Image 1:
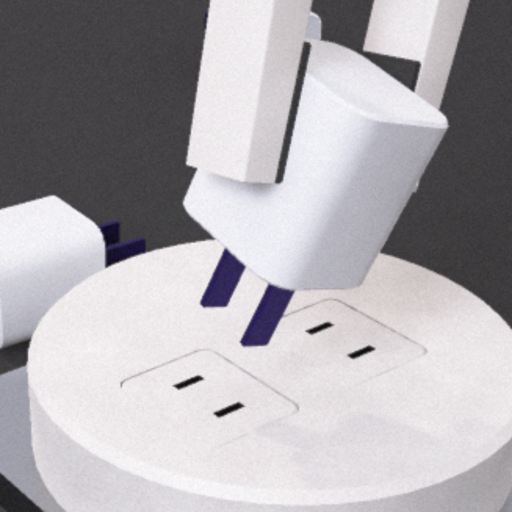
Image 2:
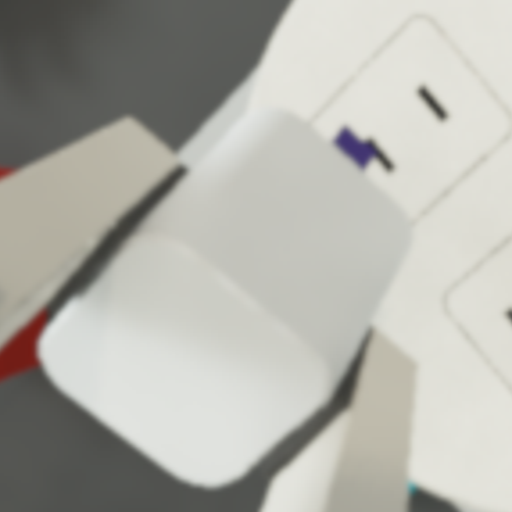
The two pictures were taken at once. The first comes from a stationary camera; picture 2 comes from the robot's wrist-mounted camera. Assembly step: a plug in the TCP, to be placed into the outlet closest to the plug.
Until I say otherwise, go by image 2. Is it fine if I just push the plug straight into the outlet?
Not yet. Tilt the plug's tail end 21° toward the top of the picture, pivoting on its leading end. Move the plug 3.0 mm toward the top of the picture and 4.9 mm toward the viewer. Then slide it straight in.
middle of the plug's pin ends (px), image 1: (232, 325)
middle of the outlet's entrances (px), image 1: (208, 395)
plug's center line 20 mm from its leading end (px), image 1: (277, 233)
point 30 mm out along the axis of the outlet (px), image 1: (214, 259)
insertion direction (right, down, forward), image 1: [0.01, 0.78, 0.63]
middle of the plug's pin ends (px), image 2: (334, 165)
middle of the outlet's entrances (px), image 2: (405, 129)
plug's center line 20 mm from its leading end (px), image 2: (282, 235)
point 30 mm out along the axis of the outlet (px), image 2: (323, 146)
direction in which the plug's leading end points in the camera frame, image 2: [0.22, -0.57, 0.79]
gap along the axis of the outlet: 18.5 mm
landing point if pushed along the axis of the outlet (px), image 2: (383, 153)
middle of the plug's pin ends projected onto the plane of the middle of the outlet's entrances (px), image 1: (227, 407)
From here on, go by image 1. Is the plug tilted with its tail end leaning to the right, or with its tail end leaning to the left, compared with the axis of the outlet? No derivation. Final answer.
right
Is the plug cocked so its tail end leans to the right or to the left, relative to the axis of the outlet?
right
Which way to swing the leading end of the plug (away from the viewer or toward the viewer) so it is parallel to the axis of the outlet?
away
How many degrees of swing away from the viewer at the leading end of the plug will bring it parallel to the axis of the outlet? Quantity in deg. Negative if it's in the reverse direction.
3
